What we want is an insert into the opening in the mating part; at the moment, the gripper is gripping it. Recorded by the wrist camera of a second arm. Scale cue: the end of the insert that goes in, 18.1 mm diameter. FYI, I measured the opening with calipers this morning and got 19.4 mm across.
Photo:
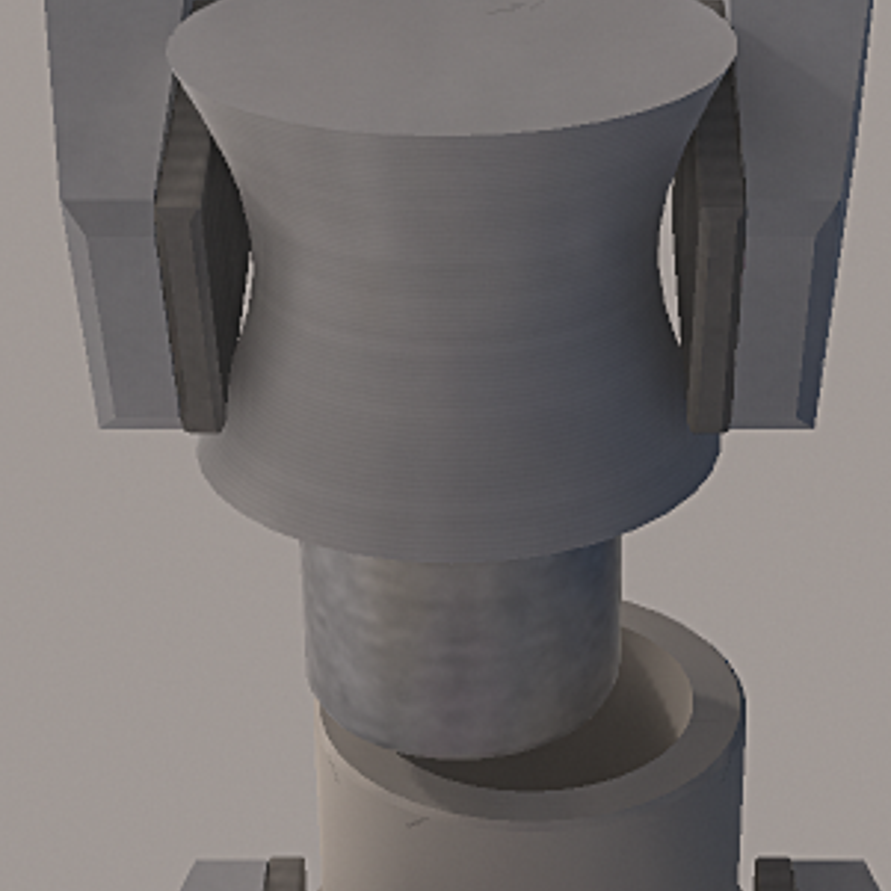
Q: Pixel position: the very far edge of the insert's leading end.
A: (464,597)
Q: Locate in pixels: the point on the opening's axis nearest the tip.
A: (530,655)
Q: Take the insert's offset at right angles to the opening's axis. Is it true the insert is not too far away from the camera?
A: Yes
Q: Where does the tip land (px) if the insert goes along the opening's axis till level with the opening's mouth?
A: (464,714)
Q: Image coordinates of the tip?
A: (463,674)
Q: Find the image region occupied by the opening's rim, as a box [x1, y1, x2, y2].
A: [367, 611, 692, 790]
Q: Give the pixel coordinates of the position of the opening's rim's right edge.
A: (692,694)
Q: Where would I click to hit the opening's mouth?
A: (530,695)
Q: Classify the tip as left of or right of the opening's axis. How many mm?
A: Left, 3.9 mm
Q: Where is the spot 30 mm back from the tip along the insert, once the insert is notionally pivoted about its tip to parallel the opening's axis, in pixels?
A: (455,188)
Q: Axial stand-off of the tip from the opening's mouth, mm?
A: 2.8 mm
